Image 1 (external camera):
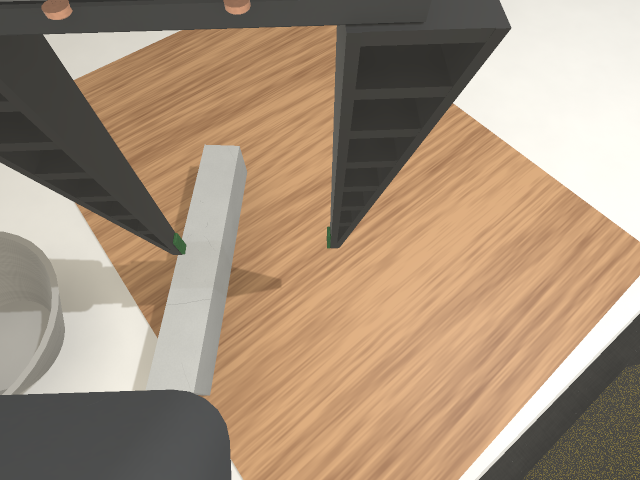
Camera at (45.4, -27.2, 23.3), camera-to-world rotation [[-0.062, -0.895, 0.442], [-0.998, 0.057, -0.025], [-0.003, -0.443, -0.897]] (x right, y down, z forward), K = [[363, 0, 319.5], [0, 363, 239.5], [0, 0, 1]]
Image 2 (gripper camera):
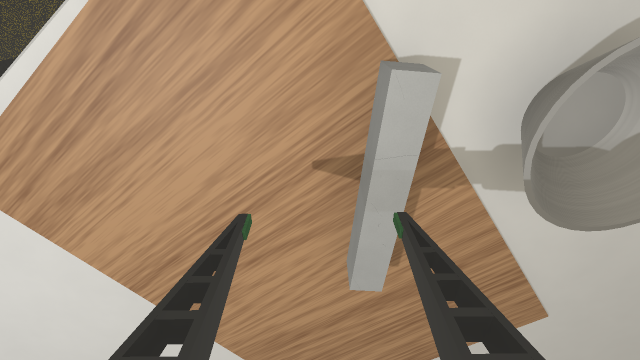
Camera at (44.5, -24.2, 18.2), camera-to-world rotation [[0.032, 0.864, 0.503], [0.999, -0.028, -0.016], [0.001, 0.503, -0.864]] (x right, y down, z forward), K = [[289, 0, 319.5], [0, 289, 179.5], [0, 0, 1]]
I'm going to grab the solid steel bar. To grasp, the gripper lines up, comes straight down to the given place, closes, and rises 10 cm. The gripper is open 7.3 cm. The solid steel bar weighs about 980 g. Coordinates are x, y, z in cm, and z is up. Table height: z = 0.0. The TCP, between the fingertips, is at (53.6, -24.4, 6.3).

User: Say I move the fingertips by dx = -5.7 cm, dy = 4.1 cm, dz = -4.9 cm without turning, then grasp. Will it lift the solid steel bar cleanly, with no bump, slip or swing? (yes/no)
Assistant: no

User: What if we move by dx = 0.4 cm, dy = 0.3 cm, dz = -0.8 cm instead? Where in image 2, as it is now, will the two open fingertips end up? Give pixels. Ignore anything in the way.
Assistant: (260, 213) and (394, 212)

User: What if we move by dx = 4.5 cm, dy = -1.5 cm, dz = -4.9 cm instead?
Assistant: (253, 226) and (352, 225)
